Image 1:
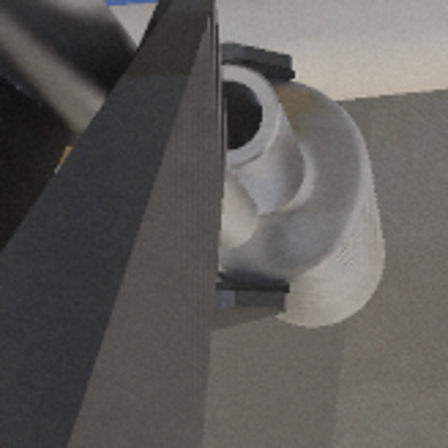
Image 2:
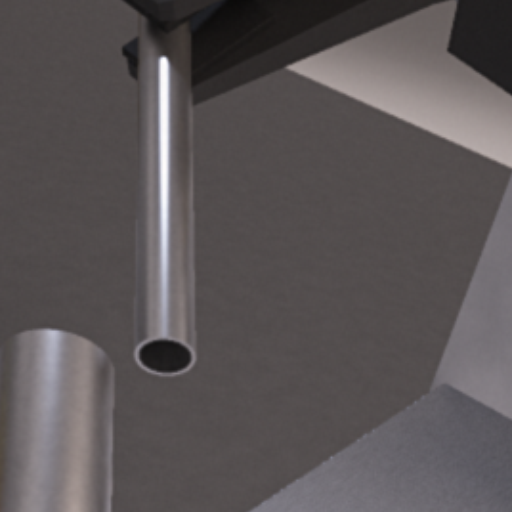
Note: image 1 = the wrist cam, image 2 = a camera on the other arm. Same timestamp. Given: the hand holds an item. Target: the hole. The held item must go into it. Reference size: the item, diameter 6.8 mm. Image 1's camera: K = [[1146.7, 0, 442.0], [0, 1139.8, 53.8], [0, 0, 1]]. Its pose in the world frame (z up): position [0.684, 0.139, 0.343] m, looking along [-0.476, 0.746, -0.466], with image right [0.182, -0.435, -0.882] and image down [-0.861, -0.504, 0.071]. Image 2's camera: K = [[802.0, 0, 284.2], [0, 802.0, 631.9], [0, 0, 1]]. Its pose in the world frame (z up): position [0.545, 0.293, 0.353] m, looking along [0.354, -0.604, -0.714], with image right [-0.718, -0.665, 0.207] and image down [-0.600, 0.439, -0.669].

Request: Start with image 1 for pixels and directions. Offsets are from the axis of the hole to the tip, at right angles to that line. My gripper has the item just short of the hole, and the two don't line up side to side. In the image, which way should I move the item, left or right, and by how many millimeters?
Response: Left, 1.1 mm
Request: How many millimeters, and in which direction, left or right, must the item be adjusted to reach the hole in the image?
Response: 1.1 mm, left
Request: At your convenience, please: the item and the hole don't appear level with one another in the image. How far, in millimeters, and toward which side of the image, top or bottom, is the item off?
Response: Toward the bottom, 11.8 mm
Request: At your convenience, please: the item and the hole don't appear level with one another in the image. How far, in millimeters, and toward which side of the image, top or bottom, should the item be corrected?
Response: Toward the top, 11.8 mm
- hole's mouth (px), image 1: (225, 115)
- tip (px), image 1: (227, 217)
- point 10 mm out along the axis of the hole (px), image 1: (210, 92)
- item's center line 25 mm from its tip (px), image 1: (183, 171)
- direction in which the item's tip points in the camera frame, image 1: [-0.03, 0.30, 0.95]
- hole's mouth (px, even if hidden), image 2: (56, 364)
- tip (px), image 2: (165, 356)
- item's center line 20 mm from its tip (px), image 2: (165, 217)
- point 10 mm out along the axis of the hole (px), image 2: (59, 290)
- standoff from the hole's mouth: 1.5 mm
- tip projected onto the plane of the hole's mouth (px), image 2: (165, 368)
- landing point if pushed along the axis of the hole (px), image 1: (229, 219)
